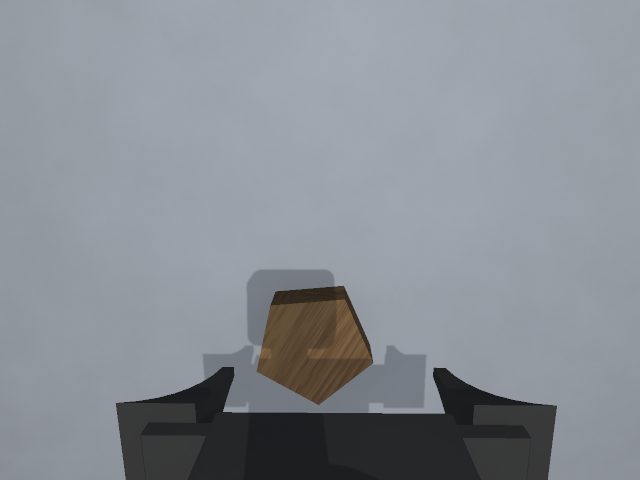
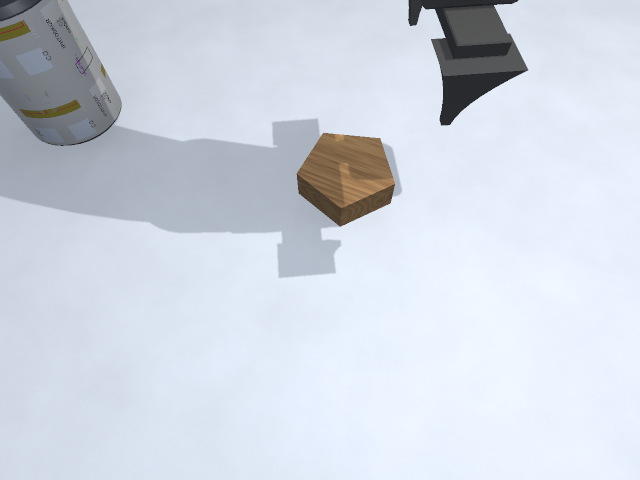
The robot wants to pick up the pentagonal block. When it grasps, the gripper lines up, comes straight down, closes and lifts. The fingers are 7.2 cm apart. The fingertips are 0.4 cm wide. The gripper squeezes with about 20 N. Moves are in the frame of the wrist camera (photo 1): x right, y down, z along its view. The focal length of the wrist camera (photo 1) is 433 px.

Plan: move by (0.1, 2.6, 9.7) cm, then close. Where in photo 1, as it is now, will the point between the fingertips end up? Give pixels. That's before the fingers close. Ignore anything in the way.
(329, 366)

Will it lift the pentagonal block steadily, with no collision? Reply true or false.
false

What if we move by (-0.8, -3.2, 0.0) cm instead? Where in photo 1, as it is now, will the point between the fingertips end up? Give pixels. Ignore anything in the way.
(310, 284)

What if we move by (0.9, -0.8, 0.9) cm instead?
(354, 342)

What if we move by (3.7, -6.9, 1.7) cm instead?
(425, 186)

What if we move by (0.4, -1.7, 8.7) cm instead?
(336, 293)
